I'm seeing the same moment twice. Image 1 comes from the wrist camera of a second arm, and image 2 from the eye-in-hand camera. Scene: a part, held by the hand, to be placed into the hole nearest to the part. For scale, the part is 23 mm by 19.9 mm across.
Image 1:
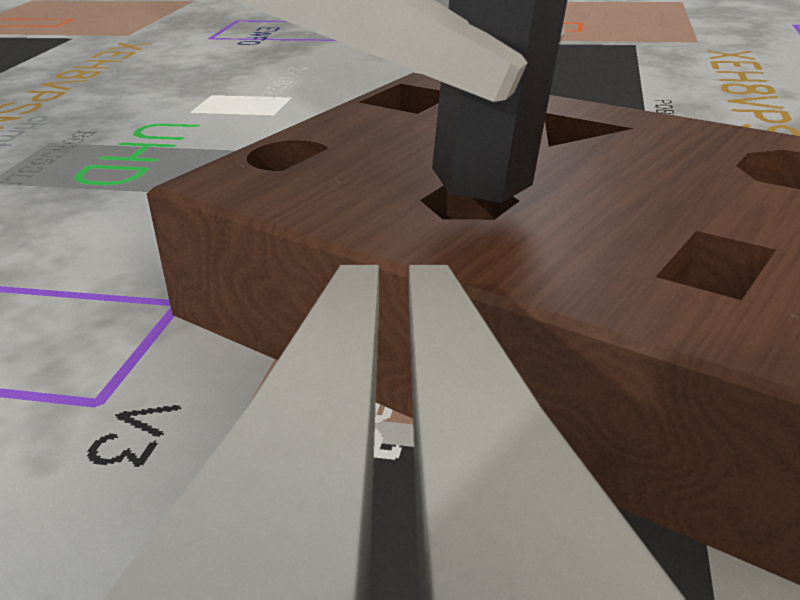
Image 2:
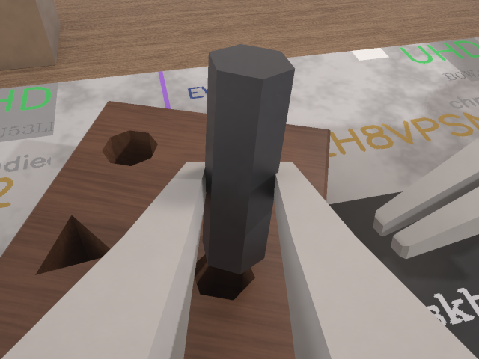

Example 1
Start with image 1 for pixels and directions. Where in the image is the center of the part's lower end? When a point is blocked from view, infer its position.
(481, 176)
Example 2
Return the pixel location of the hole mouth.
(469, 200)
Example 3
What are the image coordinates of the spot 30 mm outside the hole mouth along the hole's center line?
(470, 73)
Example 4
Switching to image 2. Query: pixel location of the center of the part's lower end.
(232, 249)
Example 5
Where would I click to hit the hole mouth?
(222, 272)
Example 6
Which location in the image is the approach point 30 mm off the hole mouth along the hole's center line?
(222, 219)
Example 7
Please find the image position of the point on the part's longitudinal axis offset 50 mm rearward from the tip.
(244, 126)
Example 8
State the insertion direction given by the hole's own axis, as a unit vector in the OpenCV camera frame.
[-0.02, 0.70, 0.71]
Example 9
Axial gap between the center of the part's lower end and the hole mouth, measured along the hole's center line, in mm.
8.1 mm
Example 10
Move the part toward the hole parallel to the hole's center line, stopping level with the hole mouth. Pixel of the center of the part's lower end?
(232, 262)
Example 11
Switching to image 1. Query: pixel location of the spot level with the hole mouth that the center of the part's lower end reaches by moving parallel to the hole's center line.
(481, 209)
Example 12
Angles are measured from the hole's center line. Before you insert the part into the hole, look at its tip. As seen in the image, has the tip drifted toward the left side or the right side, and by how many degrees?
The left side, 6 degrees
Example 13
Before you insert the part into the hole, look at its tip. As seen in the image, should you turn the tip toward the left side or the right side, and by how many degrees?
The right side, 6 degrees
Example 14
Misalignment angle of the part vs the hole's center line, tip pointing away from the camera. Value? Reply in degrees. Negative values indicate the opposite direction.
6
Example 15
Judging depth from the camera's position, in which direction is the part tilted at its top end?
Toward the camera's position
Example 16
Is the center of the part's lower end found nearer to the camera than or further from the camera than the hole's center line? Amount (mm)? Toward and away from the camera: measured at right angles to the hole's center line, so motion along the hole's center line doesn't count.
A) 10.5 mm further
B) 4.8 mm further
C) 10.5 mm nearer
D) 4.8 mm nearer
D
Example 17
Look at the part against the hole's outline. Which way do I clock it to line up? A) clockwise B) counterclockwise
B
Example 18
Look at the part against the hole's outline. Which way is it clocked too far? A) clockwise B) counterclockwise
A
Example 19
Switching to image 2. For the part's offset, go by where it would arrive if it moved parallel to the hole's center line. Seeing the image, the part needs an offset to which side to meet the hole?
The left
